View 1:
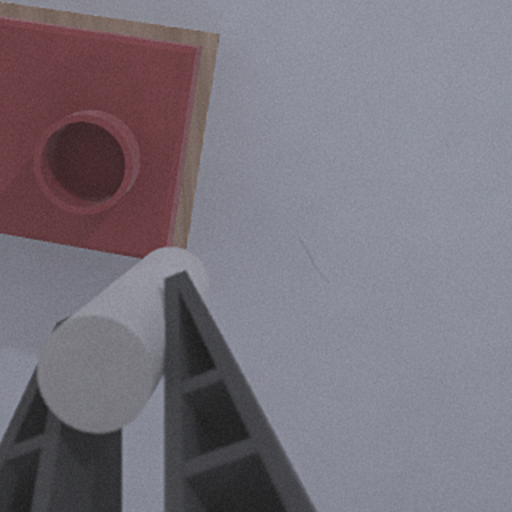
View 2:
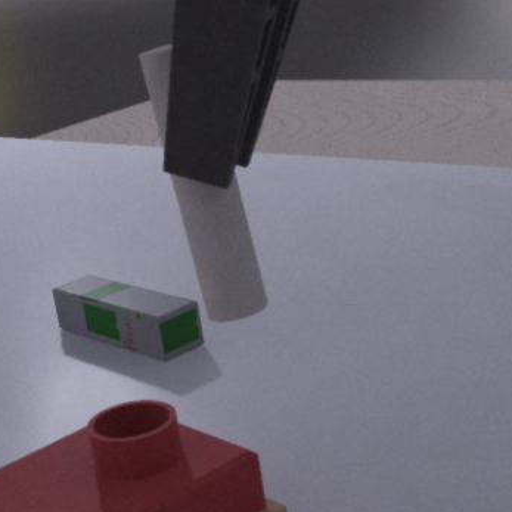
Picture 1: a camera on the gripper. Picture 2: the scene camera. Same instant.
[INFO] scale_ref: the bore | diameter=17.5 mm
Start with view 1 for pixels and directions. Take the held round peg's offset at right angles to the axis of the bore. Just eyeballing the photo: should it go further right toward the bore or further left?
It should go further left.
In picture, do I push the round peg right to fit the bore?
No
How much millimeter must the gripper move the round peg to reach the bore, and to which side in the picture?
20.7 mm to the left
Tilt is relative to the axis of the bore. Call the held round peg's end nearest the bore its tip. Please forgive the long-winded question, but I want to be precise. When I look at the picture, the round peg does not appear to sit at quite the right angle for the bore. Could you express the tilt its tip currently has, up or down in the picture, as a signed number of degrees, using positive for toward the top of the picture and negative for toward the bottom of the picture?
-6°
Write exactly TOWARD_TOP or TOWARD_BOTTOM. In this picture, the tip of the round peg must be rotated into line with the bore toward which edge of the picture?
TOWARD_TOP
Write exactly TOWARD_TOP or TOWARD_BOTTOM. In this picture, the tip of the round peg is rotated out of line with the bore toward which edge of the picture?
TOWARD_BOTTOM
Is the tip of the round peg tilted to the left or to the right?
The tip is tilted to the right.
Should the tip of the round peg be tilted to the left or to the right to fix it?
The tip should be tilted to the left.
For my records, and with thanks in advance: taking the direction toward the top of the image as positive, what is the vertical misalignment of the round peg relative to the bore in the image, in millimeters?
-18.1 mm
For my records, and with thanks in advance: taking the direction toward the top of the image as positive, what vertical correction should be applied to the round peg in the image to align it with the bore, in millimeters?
+18.1 mm
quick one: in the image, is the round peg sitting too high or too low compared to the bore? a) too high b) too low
b
